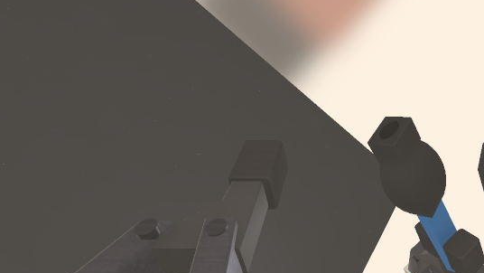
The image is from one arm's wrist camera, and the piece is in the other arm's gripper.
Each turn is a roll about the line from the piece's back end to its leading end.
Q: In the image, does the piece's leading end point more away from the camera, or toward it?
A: Toward
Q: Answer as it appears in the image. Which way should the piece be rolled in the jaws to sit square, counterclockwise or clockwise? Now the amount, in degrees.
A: Clockwise, 19°
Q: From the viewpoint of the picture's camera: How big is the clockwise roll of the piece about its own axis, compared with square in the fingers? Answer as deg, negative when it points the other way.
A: -19
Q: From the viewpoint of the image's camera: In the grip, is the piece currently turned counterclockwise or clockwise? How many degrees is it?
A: Counterclockwise, 19°
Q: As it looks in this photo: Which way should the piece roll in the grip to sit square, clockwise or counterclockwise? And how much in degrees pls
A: Clockwise, 19°
